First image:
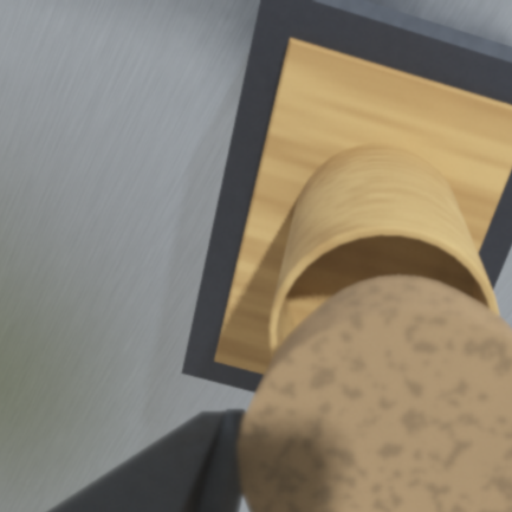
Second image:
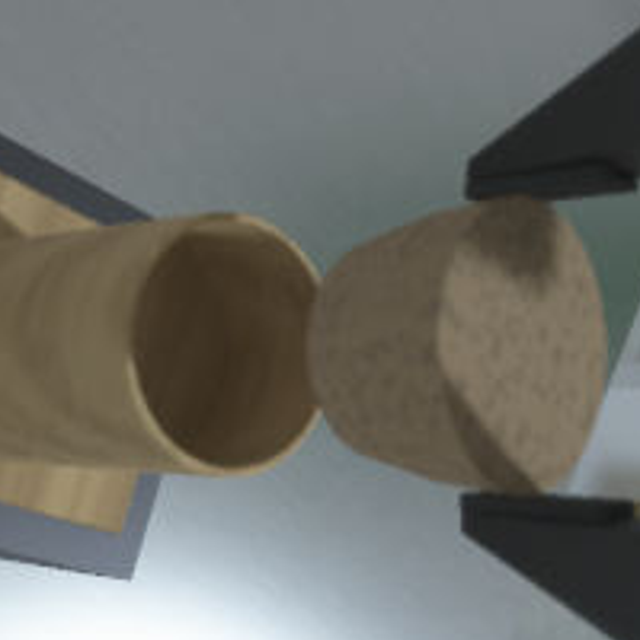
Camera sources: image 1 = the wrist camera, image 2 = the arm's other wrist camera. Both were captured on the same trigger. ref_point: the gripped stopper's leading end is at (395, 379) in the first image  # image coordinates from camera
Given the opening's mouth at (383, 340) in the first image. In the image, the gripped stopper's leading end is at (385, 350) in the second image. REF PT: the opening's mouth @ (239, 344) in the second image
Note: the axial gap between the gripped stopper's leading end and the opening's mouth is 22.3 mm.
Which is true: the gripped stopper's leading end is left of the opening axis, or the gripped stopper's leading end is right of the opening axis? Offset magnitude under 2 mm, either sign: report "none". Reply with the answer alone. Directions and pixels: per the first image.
none

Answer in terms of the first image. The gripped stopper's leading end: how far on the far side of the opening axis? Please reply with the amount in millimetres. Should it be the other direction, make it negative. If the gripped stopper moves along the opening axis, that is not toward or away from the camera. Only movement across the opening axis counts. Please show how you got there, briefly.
The first image: leading end at (395, 379), opening at (383, 340)
The second image: leading end at (385, 350), opening at (239, 344)
Let g be the gap along the axis, d the offset away from the first image's camera, and s the offset to the right in the first image
s ≈ 1.3 mm
In the first image it looks 5.2 mm out along the axis: 0.42 g + 0.91 d - 0.01 s = 5.2
In the second image it looks 17.9 mm out along the axis: 0.64 g - 0.77 d = 17.9
Solving: g = 22.4 mm, d = -4.6 mm
So: -4.6

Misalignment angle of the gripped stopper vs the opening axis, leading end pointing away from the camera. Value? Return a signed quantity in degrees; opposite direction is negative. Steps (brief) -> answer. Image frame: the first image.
If it were straight, the gripped stopper would be seen about 28° from end-on
It's seen about 25° from end-on
Its tail end leans 28 - 25 = 3° toward the camera, so its leading end points away from the camera
So: 3

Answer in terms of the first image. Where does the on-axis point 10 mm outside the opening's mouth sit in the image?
(385, 369)

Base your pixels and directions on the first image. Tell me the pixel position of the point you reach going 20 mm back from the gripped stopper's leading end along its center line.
(402, 459)

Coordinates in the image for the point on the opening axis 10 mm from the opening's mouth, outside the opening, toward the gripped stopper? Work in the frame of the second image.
(290, 343)

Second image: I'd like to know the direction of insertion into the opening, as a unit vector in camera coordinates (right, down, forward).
[-0.81, 0.01, 0.59]

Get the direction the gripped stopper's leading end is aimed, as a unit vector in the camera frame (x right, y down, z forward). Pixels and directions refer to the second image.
[-0.83, 0.02, 0.55]

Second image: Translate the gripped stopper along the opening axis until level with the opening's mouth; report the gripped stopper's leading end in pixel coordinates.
(266, 353)

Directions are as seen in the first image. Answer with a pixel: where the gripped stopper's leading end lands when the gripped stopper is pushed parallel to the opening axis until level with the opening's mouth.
(389, 312)

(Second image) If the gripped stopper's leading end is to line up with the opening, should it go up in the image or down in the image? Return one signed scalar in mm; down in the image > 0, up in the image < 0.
-1.2

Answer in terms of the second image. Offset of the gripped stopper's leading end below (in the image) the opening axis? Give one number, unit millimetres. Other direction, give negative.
1.2
